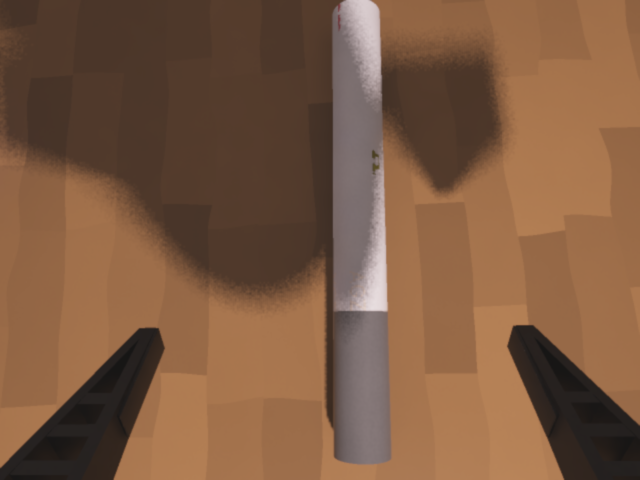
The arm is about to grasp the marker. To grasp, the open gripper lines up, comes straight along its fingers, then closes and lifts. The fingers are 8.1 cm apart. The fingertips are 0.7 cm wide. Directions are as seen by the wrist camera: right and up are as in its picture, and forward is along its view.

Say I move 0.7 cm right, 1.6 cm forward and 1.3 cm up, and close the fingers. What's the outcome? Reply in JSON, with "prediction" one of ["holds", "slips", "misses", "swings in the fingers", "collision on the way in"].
{"prediction": "misses"}

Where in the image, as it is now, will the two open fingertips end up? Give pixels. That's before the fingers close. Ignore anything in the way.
(209, 275) and (510, 272)

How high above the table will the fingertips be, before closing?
2.3 cm
